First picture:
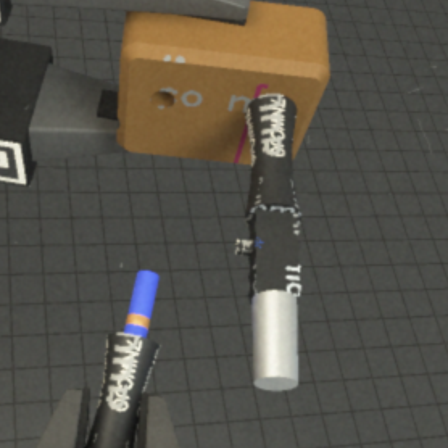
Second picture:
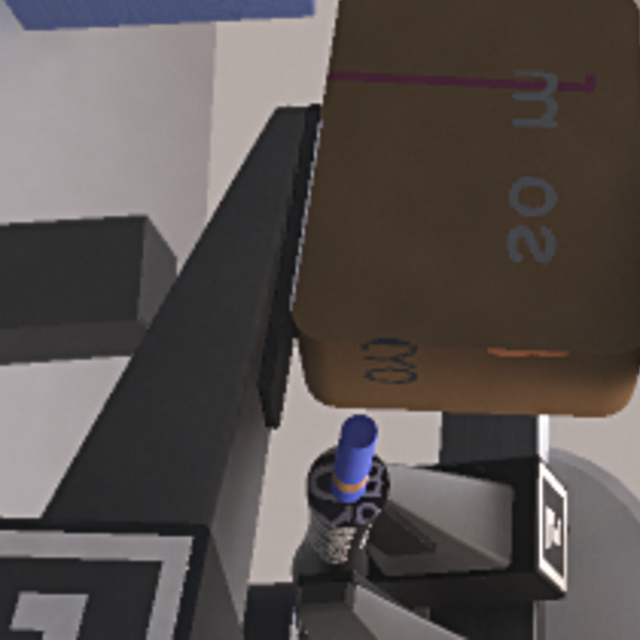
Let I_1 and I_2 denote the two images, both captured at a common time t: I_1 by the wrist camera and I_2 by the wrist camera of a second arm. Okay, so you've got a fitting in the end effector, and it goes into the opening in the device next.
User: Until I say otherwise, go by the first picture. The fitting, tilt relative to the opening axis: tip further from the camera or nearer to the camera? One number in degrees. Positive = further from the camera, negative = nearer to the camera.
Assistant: -7
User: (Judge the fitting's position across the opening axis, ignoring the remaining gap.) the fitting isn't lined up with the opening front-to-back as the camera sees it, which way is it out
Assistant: back, away from the camera
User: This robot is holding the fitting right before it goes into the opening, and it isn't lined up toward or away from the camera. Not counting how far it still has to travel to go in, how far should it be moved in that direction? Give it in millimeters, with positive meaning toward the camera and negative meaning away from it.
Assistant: +16 mm
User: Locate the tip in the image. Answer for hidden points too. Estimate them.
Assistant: (148, 274)
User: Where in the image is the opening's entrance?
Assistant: (162, 100)
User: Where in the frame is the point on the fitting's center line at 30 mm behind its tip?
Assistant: (114, 430)
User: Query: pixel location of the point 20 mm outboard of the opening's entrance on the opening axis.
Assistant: (155, 185)
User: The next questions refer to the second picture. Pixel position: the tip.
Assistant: (359, 431)
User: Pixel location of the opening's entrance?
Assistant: (509, 330)
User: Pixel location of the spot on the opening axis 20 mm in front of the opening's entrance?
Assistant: (500, 408)
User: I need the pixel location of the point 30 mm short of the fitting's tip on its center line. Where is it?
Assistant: (335, 542)
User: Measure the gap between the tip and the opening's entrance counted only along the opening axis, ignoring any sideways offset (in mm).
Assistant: 30 mm
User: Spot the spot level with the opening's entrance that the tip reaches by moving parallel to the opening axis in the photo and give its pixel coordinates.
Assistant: (345, 318)
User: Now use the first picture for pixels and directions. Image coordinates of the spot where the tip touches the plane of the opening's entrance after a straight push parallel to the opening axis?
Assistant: (158, 151)
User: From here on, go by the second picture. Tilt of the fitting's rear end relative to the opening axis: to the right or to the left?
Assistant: left
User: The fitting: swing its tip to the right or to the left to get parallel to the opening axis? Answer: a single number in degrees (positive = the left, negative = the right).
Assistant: +8
